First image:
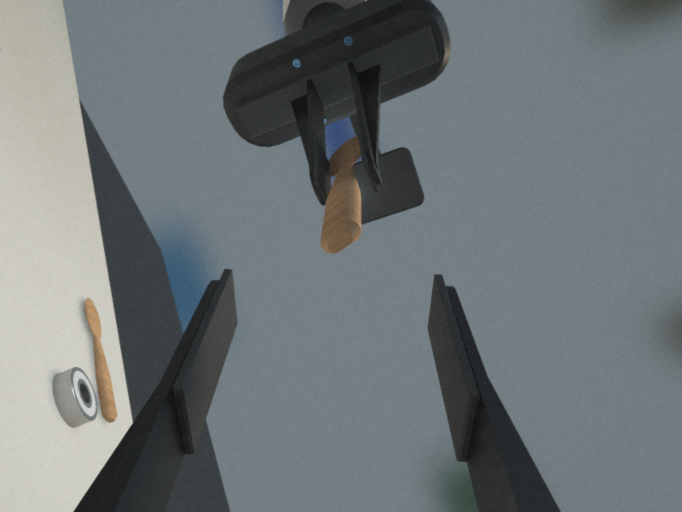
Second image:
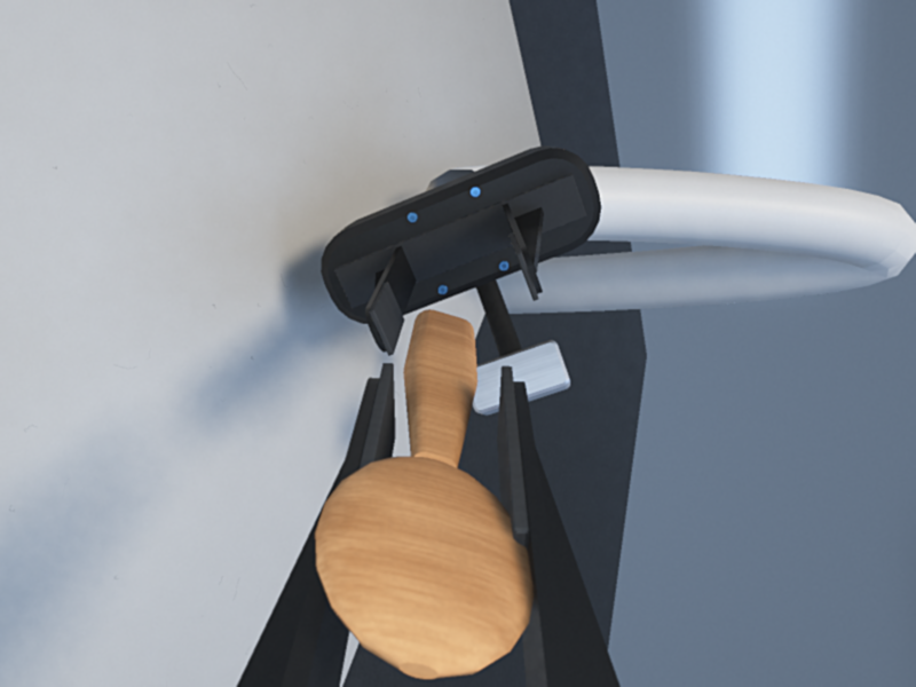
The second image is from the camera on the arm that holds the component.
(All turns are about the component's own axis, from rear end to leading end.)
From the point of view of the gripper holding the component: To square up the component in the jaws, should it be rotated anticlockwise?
Yes
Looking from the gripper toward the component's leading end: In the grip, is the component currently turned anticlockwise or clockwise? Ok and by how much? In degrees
Clockwise, 16 degrees
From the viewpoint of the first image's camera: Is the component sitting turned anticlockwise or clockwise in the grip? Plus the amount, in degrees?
Anticlockwise, 16 degrees
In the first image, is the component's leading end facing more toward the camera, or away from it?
Toward
